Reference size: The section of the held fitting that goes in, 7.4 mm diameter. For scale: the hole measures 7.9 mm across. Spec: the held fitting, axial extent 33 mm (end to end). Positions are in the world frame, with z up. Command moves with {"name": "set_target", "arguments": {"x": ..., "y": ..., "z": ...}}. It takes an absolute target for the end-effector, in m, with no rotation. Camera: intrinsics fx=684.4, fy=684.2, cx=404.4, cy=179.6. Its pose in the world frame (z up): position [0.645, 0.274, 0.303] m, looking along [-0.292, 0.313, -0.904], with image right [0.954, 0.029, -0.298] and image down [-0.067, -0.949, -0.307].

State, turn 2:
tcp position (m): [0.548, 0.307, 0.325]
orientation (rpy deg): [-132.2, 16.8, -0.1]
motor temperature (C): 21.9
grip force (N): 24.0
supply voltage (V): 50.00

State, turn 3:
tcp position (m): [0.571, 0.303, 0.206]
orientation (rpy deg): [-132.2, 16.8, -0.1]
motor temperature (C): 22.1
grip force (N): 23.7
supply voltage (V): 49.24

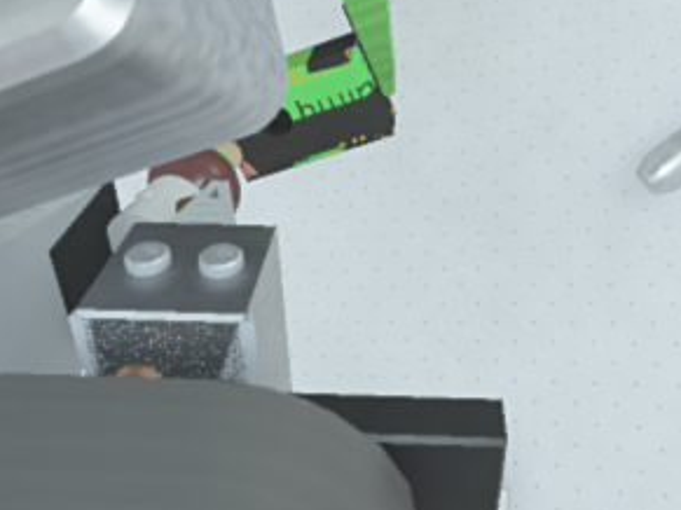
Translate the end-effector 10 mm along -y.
{"name": "set_target", "arguments": {"x": 0.571, "y": 0.293, "z": 0.206}}
